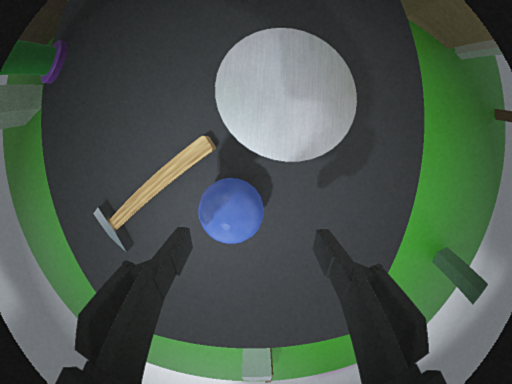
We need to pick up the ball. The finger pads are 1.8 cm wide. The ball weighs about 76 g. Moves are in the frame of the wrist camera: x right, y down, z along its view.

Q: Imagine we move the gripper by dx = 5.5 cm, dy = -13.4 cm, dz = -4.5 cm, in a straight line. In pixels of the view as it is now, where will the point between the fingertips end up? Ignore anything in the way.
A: [334, 42]

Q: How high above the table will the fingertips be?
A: 7.8 cm

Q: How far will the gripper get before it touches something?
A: About 8.5 cm

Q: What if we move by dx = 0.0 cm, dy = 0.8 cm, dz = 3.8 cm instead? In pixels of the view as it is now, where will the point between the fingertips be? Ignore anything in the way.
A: [253, 238]

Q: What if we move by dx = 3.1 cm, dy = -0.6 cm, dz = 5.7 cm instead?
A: [283, 220]

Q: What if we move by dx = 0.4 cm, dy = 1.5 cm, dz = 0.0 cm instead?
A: [258, 259]

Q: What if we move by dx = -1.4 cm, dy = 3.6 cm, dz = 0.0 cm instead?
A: [235, 284]
